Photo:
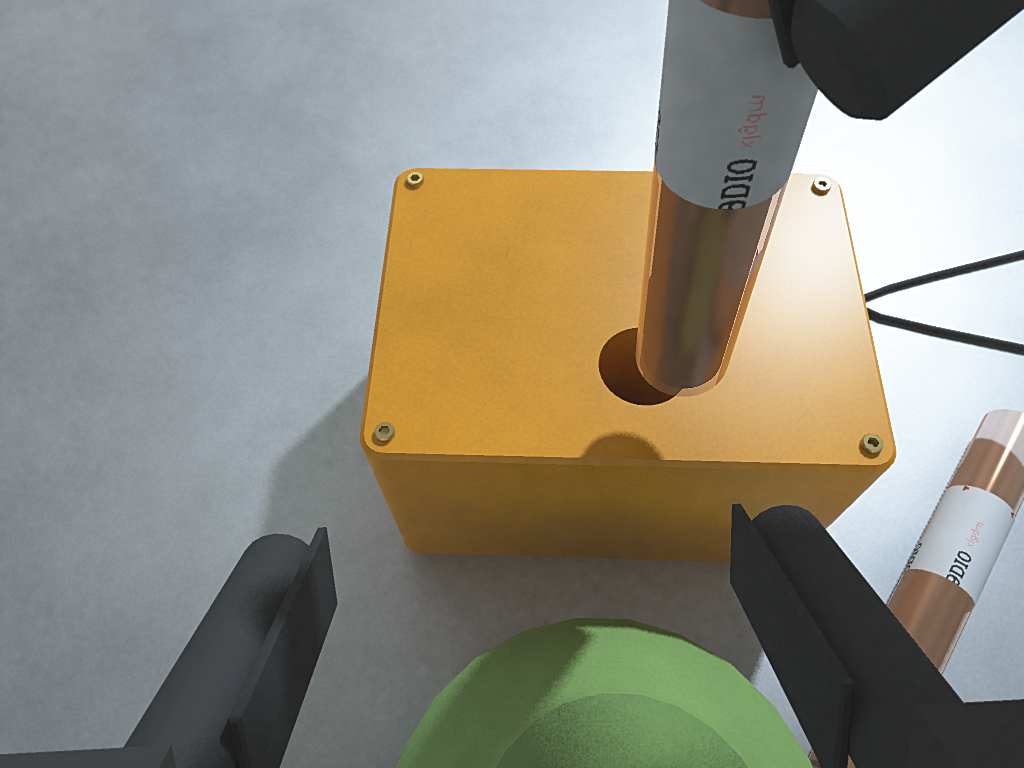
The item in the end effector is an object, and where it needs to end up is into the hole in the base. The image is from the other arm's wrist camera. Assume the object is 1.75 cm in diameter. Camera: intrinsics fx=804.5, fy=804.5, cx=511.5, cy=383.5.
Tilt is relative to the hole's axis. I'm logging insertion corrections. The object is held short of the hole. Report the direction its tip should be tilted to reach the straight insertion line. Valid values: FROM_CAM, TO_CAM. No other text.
TO_CAM

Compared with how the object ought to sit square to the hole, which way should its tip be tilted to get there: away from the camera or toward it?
Toward it

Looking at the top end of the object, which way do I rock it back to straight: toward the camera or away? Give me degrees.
Away from the camera, 4°

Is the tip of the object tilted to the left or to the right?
The tip is tilted to the right.

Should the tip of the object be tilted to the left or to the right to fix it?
The tip should be tilted to the left.

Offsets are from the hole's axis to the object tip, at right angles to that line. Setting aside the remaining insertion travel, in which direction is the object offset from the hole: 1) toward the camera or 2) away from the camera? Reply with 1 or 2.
1

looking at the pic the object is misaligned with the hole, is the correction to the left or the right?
to the left

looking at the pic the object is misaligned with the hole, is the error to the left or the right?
to the right

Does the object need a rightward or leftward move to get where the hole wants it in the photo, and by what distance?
Leftward, 6.8 mm
